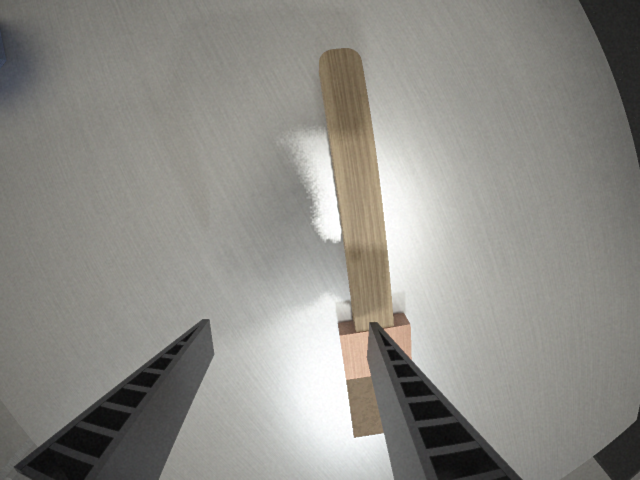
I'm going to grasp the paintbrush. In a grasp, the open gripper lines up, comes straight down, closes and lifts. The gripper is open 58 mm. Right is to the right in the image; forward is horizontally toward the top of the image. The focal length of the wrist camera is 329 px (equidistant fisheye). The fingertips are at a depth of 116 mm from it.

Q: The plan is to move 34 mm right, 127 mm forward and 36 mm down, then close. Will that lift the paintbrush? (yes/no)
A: no
